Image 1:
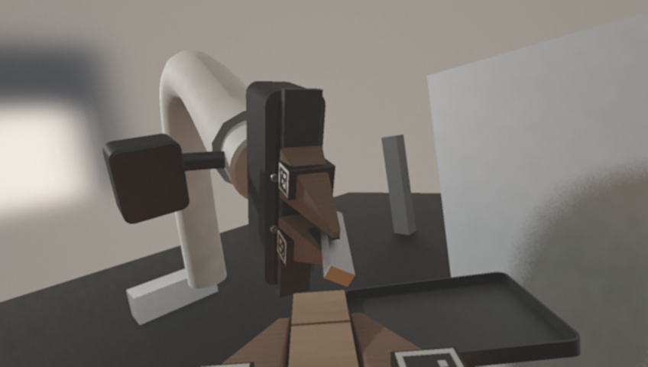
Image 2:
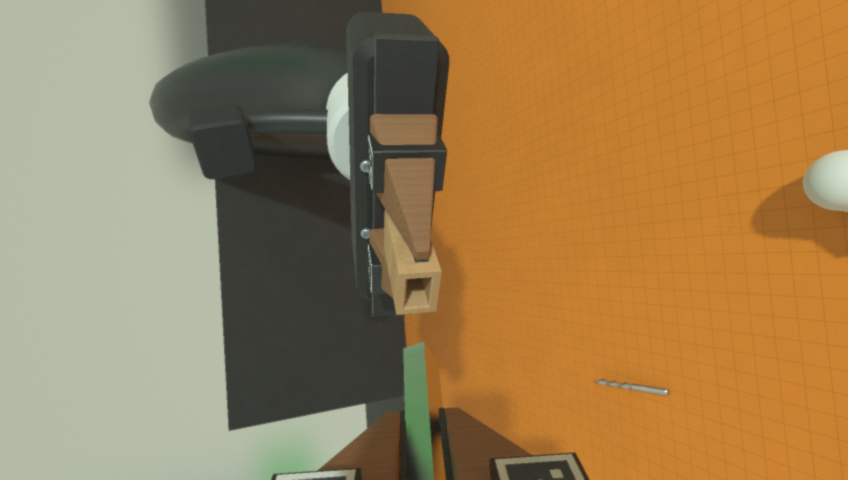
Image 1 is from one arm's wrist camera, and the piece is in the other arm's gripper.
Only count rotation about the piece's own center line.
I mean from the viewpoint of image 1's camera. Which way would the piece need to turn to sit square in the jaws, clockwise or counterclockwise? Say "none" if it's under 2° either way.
Counterclockwise
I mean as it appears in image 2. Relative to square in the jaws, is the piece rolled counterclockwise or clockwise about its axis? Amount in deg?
Counterclockwise, 22°
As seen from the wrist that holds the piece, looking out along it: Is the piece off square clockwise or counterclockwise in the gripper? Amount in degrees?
Counterclockwise, 22°
